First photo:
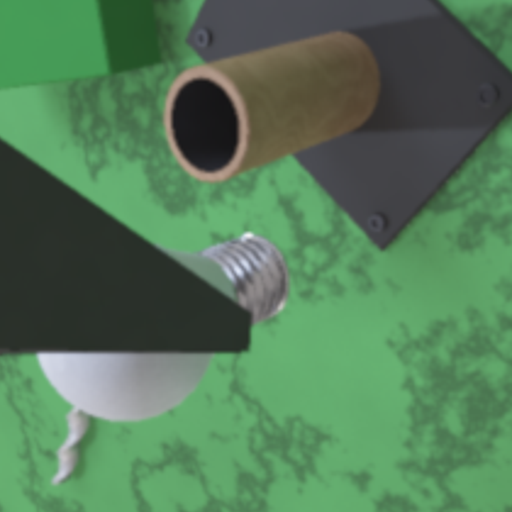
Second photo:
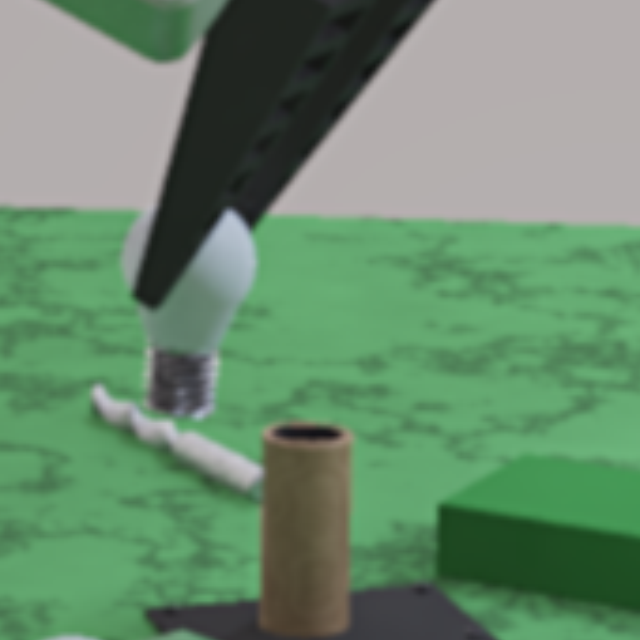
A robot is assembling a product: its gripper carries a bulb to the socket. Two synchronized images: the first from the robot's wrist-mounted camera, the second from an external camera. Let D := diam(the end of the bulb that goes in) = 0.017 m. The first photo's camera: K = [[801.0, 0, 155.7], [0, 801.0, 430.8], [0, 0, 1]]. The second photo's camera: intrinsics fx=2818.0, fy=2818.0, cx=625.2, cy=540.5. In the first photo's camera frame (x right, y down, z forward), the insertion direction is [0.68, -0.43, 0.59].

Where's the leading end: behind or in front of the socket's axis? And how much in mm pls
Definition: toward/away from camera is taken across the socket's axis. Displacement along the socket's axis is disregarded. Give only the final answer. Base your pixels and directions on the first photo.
In front, 4 mm
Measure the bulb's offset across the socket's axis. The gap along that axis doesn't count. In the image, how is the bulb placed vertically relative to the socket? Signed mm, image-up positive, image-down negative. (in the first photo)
-30 mm
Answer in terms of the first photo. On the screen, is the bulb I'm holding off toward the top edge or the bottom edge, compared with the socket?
bottom
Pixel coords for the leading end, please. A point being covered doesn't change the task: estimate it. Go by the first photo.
[258, 276]
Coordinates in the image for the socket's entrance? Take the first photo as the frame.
[204, 126]
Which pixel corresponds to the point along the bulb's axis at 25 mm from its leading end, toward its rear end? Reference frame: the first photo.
[170, 312]
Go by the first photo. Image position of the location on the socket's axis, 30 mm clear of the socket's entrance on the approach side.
[92, 162]
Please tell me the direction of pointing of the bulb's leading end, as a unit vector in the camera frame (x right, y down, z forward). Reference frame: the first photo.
[0.70, -0.37, 0.61]
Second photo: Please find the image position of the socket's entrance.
[307, 433]
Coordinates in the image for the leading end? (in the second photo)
[178, 410]
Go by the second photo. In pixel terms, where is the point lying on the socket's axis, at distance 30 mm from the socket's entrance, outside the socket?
[310, 310]
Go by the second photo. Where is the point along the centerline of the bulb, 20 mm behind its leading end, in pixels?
[184, 328]
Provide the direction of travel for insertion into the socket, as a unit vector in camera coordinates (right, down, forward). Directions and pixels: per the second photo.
[-0.05, 0.95, 0.30]
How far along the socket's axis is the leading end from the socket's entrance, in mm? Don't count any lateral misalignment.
5 mm
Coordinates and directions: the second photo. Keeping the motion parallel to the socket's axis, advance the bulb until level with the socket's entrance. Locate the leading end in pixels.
[178, 428]
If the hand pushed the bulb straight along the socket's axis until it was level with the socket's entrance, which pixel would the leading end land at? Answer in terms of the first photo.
[271, 269]
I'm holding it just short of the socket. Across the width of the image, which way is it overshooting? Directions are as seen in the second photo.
To the left.
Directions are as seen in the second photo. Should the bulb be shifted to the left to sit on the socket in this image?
No
